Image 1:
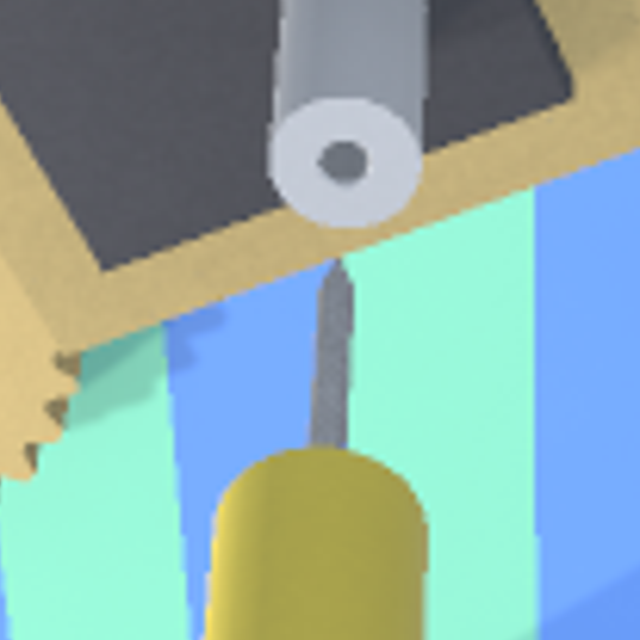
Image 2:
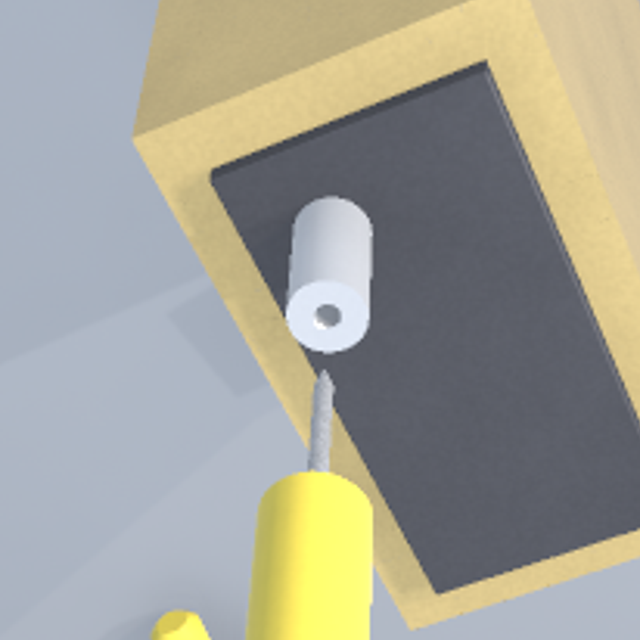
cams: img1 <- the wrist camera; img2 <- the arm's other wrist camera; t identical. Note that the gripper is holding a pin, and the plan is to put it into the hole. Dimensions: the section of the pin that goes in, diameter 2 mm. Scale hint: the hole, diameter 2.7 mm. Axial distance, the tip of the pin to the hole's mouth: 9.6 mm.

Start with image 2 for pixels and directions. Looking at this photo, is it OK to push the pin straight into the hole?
Yes. It's lined up and straight, so push it straight in.
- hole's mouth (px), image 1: [345, 163]
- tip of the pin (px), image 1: [338, 259]
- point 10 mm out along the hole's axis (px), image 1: [338, 263]
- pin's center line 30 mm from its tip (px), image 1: [317, 604]
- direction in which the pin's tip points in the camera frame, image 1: [0.00, -0.72, 0.69]
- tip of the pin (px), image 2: [324, 370]
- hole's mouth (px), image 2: [327, 316]
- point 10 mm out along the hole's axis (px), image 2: [324, 372]
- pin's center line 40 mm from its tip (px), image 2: [308, 630]
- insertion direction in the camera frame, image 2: [0.00, -0.71, 0.70]
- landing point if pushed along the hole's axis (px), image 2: [327, 317]
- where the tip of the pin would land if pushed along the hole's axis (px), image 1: [344, 163]
